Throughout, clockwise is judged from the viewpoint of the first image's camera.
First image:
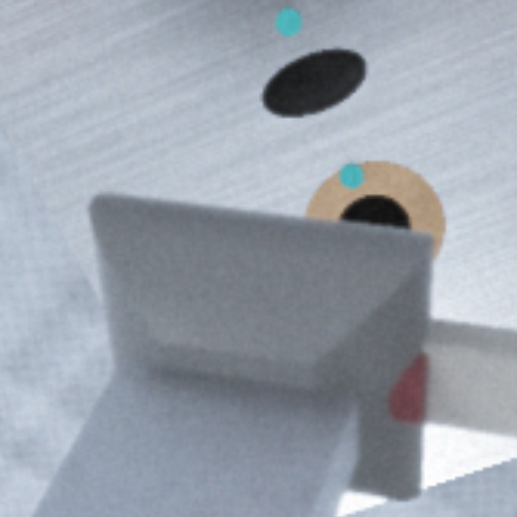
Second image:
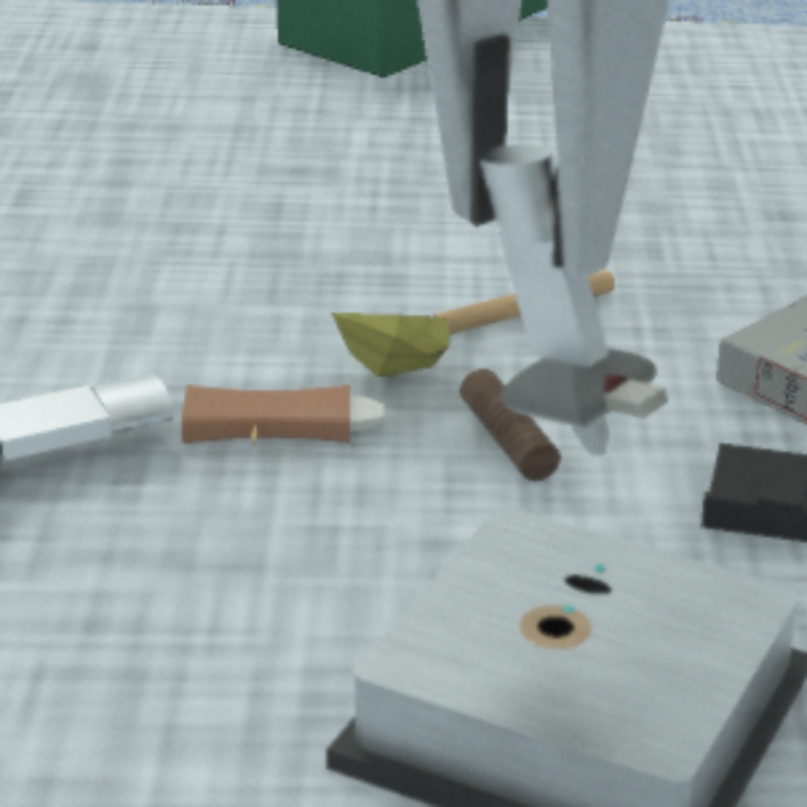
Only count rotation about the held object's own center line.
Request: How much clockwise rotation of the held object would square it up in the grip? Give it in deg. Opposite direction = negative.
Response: 1

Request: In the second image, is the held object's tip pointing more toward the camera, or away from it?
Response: Away
